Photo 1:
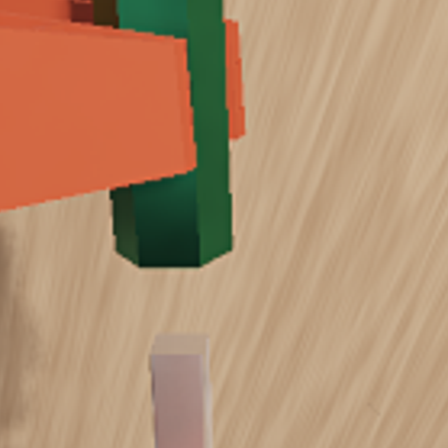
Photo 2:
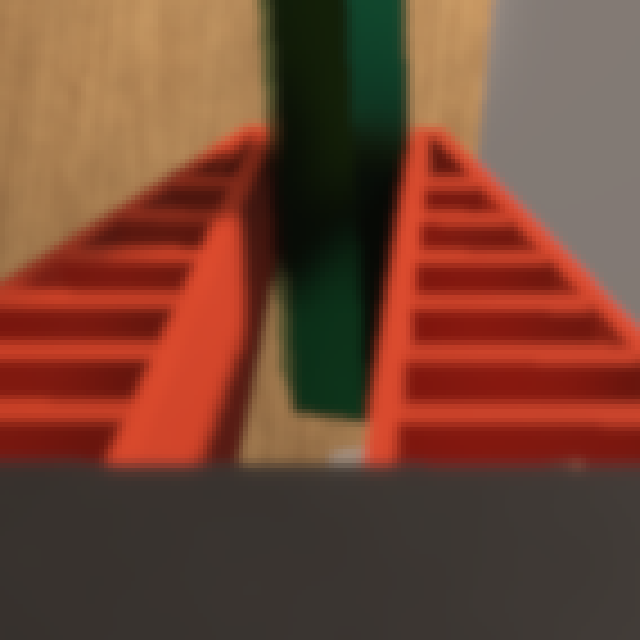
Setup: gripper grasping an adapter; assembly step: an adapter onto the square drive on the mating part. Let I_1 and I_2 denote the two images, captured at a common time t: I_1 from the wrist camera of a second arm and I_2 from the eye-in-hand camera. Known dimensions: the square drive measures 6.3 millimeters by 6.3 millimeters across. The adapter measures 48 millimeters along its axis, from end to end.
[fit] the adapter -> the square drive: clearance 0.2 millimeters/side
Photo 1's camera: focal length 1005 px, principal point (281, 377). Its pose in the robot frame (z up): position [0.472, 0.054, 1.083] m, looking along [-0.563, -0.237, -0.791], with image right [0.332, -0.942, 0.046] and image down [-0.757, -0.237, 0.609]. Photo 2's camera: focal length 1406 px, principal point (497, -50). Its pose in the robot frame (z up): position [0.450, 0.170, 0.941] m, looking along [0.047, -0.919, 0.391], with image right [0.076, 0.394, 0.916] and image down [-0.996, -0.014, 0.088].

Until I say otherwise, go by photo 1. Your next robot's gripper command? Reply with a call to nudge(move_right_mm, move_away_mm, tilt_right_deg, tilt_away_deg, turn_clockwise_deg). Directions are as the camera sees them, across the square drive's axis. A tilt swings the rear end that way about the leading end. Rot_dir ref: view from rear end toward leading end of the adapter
nudge(0.3, -1.5, 2, 0, 2)
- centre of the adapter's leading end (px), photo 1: (174, 253)
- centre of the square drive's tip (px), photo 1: (180, 343)
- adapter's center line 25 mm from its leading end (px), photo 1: (159, 19)
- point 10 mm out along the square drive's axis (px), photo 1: (177, 261)
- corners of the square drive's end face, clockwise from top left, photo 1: (156, 332), (209, 333), (205, 355), (149, 354)
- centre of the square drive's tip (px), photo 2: (365, 468)
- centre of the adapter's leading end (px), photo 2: (347, 381)
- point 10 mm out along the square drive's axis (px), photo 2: (361, 380)
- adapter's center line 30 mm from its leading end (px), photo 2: (335, 90)
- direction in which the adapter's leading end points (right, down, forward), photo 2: [0.00, 0.94, 0.34]
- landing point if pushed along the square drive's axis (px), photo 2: (352, 474)
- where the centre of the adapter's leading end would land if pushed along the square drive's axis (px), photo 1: (177, 338)

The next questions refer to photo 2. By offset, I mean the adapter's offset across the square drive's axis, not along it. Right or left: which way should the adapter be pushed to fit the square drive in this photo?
It should be pushed to the right.

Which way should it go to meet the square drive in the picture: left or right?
Right

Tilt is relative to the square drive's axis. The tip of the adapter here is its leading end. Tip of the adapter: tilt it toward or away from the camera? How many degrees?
Toward, 2°

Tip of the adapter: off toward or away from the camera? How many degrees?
Away, 2°

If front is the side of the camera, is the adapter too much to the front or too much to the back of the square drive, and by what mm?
Too much to the front, 0.7 mm.

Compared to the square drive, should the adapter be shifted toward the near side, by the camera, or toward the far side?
Toward the far side, 0.7 mm.
